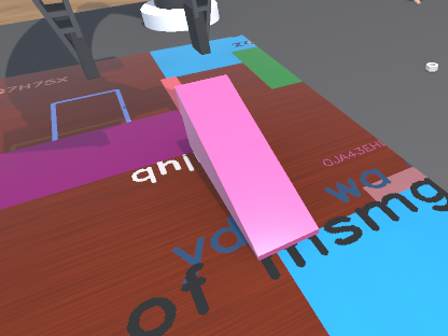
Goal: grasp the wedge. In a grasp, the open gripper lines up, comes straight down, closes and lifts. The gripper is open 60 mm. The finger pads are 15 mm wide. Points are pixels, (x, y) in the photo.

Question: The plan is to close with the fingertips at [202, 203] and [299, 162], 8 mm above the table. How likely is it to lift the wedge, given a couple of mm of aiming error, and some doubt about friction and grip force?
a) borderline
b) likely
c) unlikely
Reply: b
